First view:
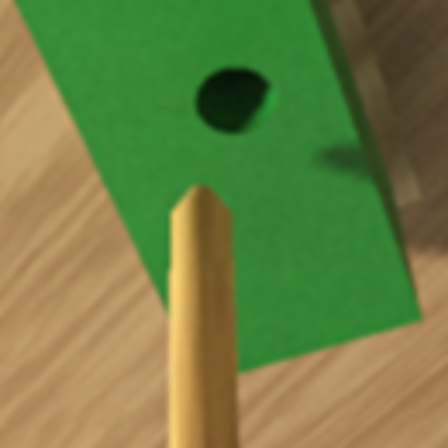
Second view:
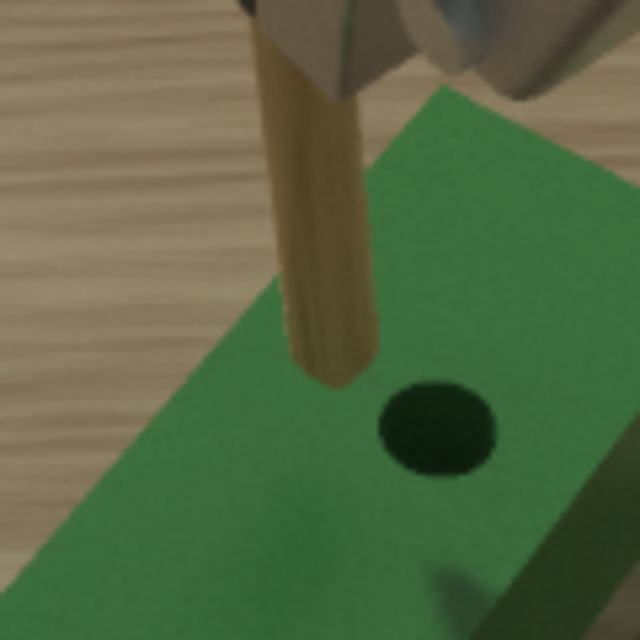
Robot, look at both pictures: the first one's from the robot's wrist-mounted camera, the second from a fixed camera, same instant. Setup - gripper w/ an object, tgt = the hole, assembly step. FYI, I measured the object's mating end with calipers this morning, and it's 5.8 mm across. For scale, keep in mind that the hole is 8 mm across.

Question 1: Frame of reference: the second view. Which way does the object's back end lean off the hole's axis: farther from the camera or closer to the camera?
closer
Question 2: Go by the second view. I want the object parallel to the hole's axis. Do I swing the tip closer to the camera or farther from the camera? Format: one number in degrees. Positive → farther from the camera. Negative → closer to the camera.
-4
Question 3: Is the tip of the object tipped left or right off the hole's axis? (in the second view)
right
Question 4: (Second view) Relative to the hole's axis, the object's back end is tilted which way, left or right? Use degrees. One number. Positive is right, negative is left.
-6
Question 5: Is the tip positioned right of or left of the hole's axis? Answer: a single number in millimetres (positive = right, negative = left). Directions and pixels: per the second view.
-7
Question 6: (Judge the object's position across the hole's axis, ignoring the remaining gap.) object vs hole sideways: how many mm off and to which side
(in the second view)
7 mm, left
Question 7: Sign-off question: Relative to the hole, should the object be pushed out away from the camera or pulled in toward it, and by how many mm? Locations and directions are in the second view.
Out away from the camera, 2 mm
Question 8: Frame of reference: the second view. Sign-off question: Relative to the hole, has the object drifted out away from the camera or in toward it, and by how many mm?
In toward the camera, 2 mm
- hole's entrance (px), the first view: [235, 101]
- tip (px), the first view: [201, 194]
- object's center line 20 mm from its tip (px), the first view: [203, 347]
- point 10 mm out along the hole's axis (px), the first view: [240, 157]
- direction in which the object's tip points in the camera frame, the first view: [-0.01, -0.70, 0.72]
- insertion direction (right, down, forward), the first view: [-0.03, -0.60, 0.80]
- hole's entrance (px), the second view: [438, 428]
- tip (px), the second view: [336, 372]
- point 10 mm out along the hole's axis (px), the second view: [450, 337]
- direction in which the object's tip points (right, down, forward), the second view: [0.05, 0.59, 0.80]
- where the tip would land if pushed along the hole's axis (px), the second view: [330, 436]
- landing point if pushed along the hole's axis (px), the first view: [199, 153]
